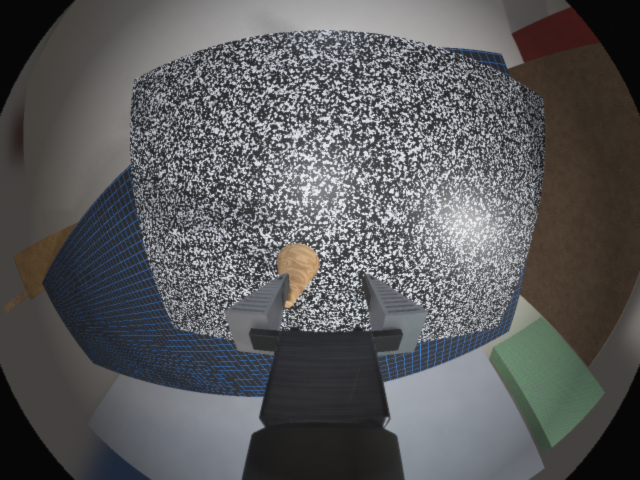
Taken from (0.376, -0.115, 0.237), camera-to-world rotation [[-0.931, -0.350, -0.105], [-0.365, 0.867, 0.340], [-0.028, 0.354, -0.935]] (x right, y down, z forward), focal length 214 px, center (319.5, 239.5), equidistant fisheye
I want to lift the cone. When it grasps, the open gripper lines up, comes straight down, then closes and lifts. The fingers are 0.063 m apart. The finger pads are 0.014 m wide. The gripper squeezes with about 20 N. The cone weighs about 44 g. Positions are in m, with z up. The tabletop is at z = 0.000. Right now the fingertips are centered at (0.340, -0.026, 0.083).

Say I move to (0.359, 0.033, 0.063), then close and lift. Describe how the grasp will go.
The fingers miss it, and close on air.
